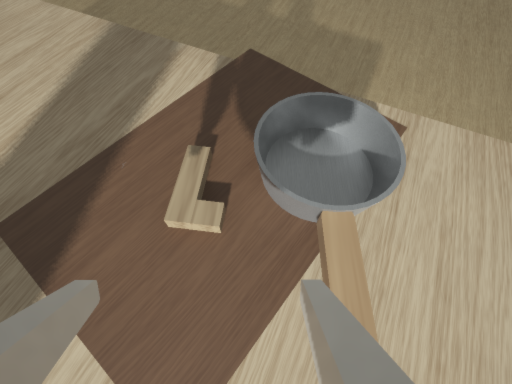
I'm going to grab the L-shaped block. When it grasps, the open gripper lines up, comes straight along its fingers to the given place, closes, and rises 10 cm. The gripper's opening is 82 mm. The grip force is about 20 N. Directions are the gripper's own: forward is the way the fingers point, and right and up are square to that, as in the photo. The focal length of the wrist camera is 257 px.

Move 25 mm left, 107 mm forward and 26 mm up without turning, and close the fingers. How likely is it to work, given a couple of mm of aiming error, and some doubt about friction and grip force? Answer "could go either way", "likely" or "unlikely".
unlikely

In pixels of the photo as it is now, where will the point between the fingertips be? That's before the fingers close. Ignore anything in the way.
(192, 175)

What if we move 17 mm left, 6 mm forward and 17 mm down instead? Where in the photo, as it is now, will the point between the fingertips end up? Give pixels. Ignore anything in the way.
(166, 313)

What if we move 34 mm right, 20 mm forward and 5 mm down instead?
(278, 271)

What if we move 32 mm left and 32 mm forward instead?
(151, 251)

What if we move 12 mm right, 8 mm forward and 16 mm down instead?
(231, 308)

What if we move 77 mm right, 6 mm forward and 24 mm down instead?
(374, 325)

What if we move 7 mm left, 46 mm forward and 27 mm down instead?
(205, 279)

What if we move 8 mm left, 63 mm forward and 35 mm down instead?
(208, 276)

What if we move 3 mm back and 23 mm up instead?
(195, 241)
